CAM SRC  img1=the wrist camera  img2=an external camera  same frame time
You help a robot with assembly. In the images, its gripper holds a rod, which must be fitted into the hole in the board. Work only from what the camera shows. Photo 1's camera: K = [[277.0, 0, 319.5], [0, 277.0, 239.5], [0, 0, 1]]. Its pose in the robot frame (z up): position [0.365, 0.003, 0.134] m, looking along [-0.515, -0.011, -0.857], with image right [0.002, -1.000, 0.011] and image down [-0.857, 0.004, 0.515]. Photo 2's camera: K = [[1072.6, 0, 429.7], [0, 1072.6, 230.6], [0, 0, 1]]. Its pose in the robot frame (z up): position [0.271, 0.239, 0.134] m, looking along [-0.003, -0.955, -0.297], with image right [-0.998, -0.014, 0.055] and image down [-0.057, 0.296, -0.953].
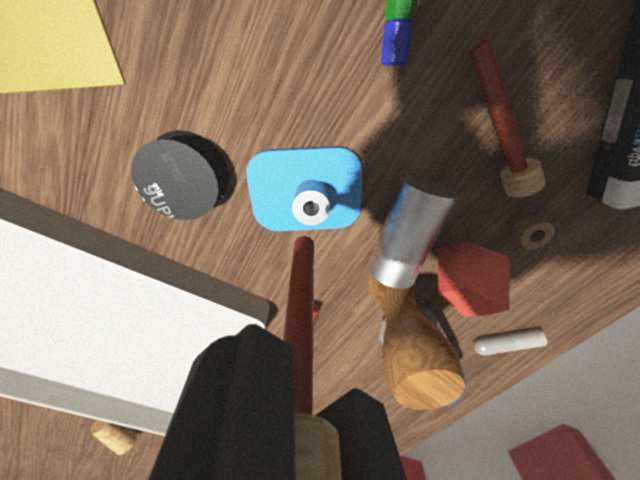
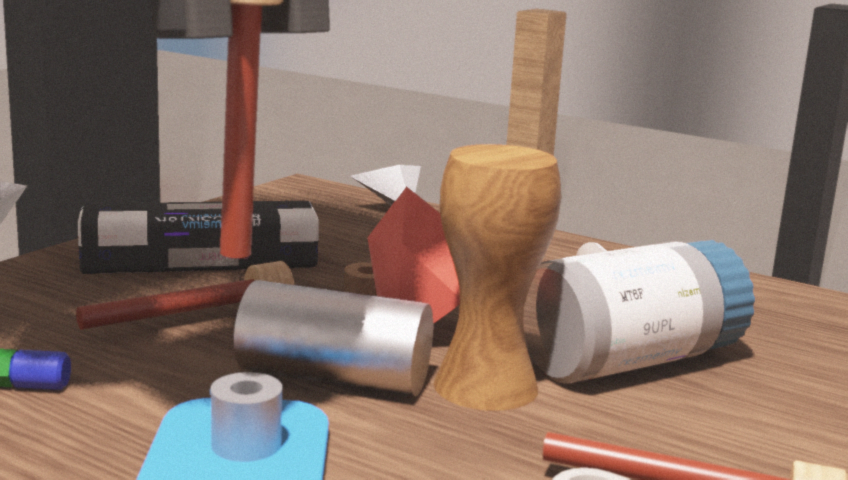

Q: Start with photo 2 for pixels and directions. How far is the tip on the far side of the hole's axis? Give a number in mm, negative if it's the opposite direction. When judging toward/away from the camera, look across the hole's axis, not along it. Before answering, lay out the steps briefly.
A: Photo 2: tip at (235, 252), hole at (246, 387)
Photo 1: tip at (304, 244), hole at (311, 208)
Let g be the gap along the axis, d the offset away from photo 2's camera, and s the offset to the right in photo 2
s ≈ -2.6 mm
In photo 2 it looks 30.5 mm out along the axis: 0.9 g + 0.43 d = 30.5
In photo 1 it looks -1.8 mm across the axis (right is positive): 0.97 d + 0.23 s = -1.8
Solving: g = 34.5 mm, d = -1.2 mm
Answer: -1.2
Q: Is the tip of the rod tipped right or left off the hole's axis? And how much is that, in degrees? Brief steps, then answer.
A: Tip at (235, 252)
50 mm back along its center line: (244, 32)
If it were straight, that would be at (235, 32)
The difference has a component of 8.6 px right
At about 4.73 px/mm, that's 8.6 / 4.73 = 1.8 mm
Its tail end leans asin(1.8 / 50) = 2° that way, so its tip points left
Answer: left, 2°
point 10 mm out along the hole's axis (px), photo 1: (310, 218)
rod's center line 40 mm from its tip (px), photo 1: (297, 346)
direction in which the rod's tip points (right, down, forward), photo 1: [-0.01, -0.55, 0.84]
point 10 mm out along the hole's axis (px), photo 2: (246, 349)
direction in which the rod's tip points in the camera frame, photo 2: [-0.09, 0.95, 0.30]
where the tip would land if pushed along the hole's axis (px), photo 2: (235, 390)
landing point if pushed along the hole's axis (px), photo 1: (307, 203)
